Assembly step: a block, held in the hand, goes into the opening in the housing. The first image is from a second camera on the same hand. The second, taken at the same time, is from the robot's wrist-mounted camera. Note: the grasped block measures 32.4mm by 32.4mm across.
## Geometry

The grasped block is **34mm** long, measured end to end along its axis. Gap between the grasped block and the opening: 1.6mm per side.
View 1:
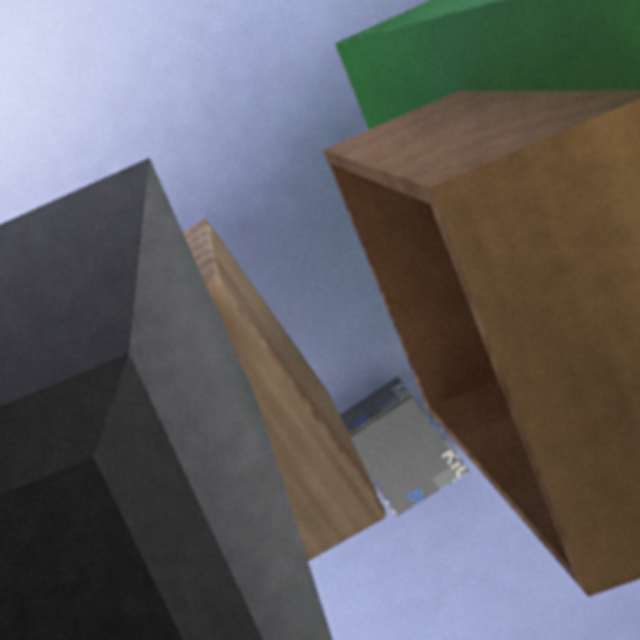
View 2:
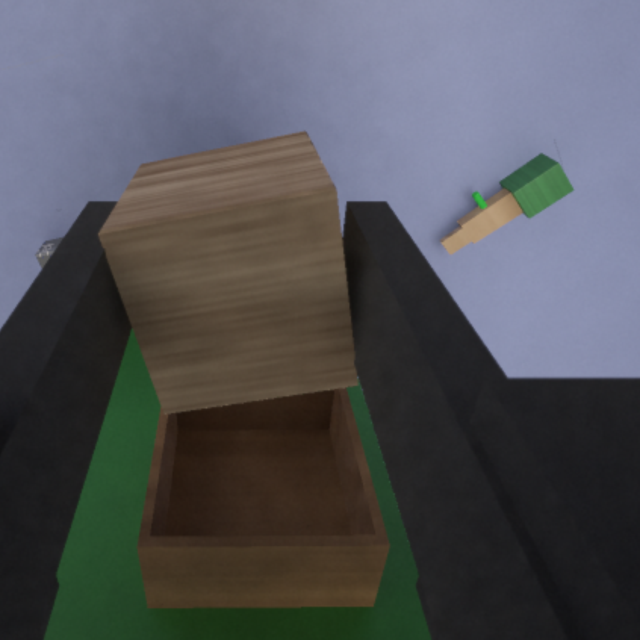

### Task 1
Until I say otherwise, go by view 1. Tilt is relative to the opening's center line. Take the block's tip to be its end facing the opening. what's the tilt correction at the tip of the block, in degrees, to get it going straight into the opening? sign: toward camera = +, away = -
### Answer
-6°
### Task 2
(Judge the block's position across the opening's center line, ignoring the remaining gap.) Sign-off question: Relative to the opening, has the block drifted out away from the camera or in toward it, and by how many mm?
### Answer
Out away from the camera, 11.3 mm
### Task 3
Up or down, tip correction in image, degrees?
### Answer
Down 10°
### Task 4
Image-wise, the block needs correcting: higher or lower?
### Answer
Lower
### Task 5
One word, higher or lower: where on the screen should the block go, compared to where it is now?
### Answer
lower
